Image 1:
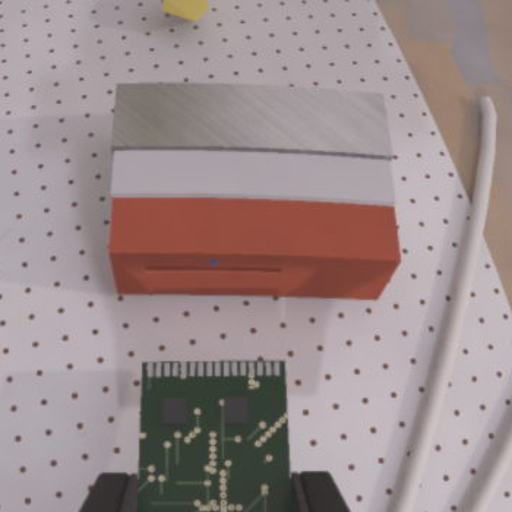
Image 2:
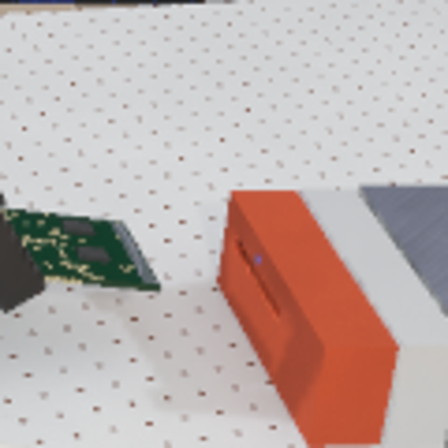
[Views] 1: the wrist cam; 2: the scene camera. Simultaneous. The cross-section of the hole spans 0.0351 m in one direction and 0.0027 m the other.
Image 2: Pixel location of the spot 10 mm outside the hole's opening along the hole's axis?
(214,277)

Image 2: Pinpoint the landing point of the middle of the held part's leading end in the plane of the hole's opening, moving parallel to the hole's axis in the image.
(259,255)

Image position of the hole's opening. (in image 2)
(255,277)

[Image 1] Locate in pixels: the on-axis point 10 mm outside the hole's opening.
(213,304)

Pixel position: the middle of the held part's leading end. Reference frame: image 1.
(213,362)

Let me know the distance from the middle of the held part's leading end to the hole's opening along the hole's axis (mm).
28 mm

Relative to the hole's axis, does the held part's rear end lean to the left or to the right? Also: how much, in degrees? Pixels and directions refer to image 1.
0°

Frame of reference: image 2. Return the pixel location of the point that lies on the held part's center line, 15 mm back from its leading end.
(78,249)

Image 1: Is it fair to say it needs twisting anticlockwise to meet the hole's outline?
No

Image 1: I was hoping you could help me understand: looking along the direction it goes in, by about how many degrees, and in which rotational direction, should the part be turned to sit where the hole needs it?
3° clockwise

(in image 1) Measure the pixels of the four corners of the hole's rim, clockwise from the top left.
(145,267), (280,269), (279,273), (145,271)

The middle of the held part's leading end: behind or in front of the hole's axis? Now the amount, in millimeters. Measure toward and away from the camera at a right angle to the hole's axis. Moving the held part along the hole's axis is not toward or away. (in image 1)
In front, 6 mm

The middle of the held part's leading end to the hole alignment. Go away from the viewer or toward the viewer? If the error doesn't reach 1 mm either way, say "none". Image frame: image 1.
Away

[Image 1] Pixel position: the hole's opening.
(213,269)

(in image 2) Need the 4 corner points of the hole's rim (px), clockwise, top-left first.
(235,236), (278,309), (277,320), (234,246)

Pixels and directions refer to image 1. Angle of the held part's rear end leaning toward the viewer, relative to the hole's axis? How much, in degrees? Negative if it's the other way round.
7

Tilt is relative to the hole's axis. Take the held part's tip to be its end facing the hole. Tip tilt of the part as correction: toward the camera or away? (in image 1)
As correction, the tip should be tilted 7° toward the camera.

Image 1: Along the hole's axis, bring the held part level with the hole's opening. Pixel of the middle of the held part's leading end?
(213,259)

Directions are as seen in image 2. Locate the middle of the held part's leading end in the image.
(142,256)

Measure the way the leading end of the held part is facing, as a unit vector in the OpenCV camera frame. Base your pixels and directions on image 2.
[0.91, 0.10, 0.40]
